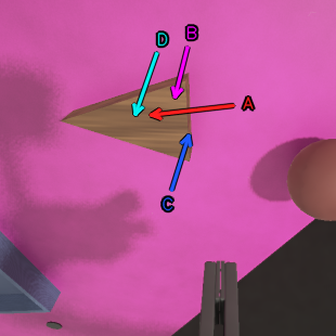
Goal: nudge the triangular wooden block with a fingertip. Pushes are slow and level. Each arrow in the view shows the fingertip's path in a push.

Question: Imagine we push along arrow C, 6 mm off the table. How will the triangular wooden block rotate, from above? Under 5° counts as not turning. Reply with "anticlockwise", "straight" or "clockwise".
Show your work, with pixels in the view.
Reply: The push goes from (171, 189) to (188, 135).
In the view, it goes mostly up.
The center of mass is at (148, 118).
The push's line passes right of the center of mass.
Pushing up, right of the center of mass, turns it counterclockwise.
Answer: anticlockwise
